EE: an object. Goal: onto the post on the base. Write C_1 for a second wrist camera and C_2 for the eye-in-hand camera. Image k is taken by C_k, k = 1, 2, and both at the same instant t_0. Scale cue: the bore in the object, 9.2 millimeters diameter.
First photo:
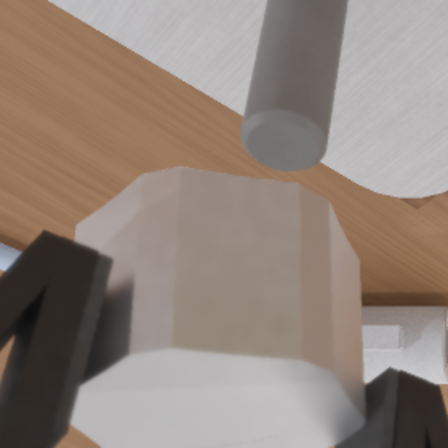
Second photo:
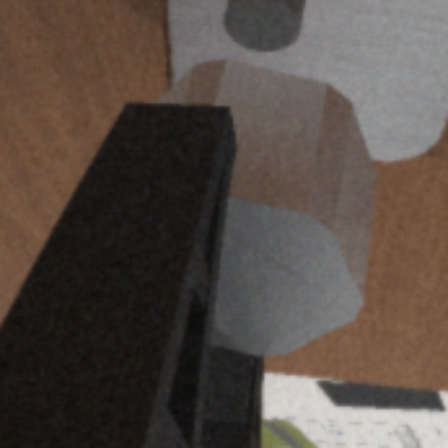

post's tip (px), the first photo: [282, 147]
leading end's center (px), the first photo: [221, 250]
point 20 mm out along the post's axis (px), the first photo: [254, 309]
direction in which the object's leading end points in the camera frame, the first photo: [-0.07, -0.90, 0.44]
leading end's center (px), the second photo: [256, 151]
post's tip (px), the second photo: [260, 30]
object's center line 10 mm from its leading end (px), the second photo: [240, 222]
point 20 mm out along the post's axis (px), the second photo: [231, 174]
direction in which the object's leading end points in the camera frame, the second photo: [0.07, -0.78, 0.62]
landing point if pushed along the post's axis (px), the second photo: [274, 53]
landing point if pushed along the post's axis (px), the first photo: [243, 138]
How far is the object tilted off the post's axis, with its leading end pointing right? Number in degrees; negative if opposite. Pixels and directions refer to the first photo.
-8
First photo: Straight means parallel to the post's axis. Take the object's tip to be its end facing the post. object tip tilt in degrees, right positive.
-8
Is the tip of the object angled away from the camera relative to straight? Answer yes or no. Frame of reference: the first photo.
no
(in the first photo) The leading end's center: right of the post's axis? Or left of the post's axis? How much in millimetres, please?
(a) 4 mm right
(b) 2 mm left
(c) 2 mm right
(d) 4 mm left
d
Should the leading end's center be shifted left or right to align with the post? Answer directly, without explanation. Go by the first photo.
right
